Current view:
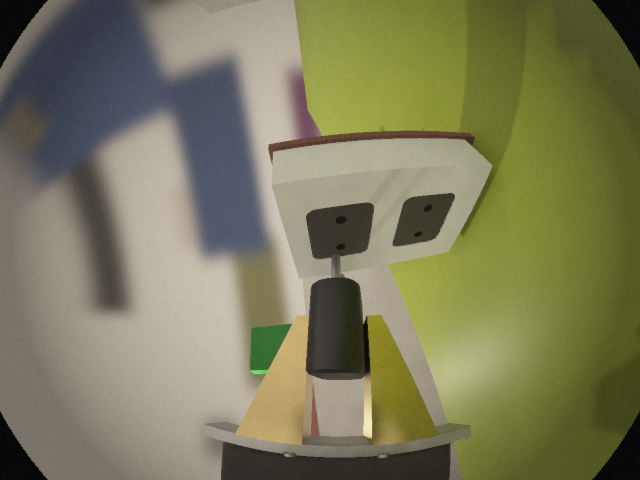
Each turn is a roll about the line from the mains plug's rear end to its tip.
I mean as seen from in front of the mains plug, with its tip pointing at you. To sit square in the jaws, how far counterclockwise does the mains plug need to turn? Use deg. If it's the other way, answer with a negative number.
8
